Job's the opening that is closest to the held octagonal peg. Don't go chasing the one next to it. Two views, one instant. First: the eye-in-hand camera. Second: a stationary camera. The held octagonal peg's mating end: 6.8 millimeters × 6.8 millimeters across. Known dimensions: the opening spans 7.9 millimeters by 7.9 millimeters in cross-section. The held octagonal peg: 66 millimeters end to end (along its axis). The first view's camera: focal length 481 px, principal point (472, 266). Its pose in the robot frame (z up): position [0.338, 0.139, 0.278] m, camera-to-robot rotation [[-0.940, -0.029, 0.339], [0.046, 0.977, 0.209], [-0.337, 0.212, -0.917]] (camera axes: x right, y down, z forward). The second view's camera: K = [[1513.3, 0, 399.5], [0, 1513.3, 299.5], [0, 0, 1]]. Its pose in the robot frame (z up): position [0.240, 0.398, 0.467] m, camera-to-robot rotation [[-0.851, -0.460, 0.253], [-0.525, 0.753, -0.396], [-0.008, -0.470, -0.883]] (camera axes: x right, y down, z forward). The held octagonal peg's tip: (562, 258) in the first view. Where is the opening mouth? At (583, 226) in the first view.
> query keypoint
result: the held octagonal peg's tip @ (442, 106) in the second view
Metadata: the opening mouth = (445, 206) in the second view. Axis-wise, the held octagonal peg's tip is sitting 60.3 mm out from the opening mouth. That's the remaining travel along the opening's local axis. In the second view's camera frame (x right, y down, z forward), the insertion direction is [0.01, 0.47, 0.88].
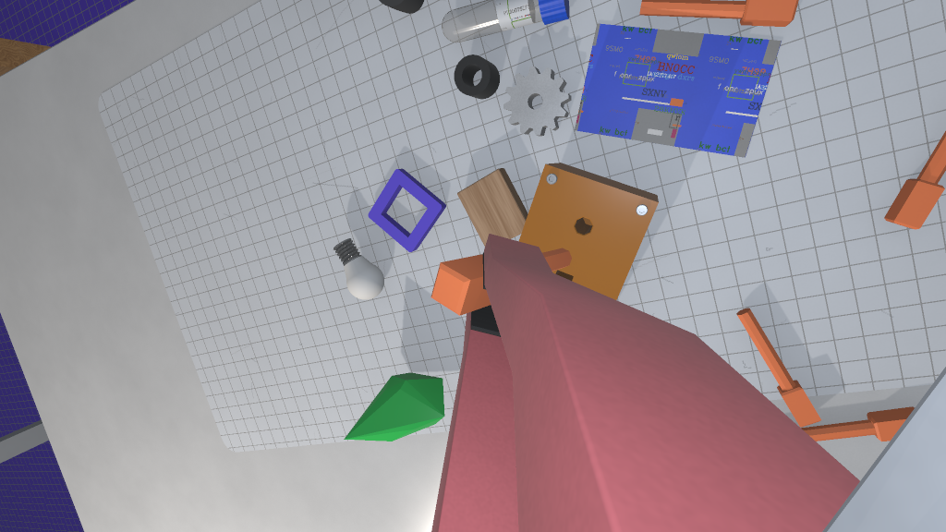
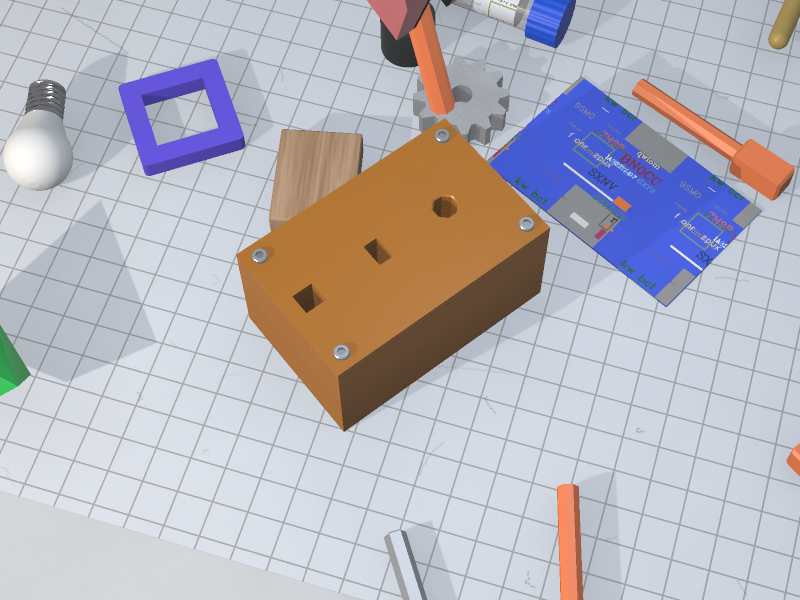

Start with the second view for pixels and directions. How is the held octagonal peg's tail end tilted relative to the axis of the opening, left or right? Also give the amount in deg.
13° left

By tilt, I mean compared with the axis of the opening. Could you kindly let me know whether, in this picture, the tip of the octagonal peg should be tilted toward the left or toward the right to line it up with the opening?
The tip should be tilted toward the left.

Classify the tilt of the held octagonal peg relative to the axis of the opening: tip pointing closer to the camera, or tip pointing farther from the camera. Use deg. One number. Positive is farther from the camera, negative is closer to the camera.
-11

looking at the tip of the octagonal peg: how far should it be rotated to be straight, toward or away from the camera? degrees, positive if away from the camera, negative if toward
+11°

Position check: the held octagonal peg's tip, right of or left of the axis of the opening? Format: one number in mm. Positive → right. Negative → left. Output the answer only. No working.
-2

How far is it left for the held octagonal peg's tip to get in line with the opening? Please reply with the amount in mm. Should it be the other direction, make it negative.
-2

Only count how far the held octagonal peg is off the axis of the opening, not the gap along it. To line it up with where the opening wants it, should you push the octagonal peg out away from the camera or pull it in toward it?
Push out

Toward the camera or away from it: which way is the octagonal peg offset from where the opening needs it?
Toward
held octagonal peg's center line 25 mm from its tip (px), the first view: (528, 267)
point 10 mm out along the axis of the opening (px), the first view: (580, 229)
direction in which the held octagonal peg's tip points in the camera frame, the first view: [0.59, -0.14, 0.79]
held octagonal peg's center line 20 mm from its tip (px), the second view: (429, 55)
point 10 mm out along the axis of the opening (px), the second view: (445, 189)
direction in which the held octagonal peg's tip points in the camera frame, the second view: [0.22, 0.63, 0.75]
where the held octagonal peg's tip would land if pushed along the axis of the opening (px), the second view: (439, 213)
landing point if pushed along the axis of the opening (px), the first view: (583, 233)

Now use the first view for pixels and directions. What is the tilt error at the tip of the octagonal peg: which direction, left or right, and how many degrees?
Right, 17°

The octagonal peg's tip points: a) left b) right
b

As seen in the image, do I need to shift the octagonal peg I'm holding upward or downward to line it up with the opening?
upward

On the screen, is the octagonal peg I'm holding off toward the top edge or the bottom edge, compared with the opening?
bottom
